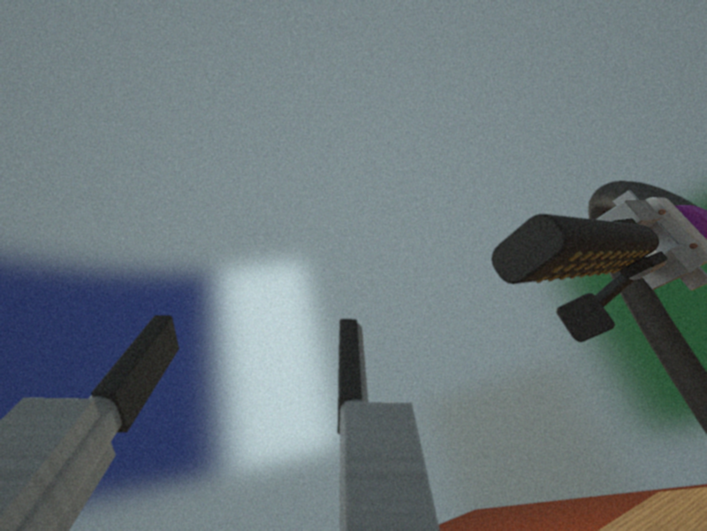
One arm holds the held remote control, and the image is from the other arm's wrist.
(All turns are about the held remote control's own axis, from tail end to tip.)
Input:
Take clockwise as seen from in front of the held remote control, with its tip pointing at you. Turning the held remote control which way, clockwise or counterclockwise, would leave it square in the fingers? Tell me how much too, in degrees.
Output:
3 deg clockwise

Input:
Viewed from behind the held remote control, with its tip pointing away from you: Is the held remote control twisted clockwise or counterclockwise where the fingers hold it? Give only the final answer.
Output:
Clockwise
